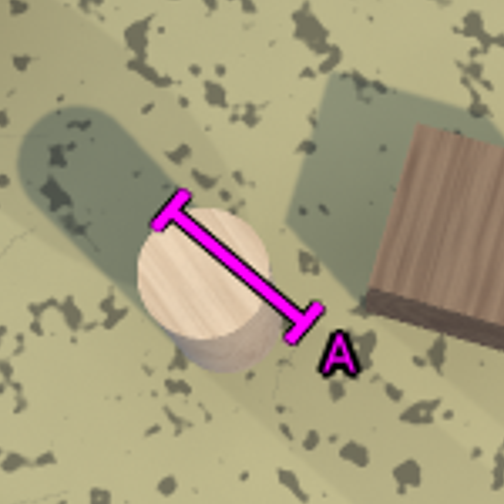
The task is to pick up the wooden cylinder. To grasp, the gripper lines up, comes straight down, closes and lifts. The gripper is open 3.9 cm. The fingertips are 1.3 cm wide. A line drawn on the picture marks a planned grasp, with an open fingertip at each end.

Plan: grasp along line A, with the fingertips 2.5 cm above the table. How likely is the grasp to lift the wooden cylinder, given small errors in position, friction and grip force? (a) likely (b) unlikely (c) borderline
a
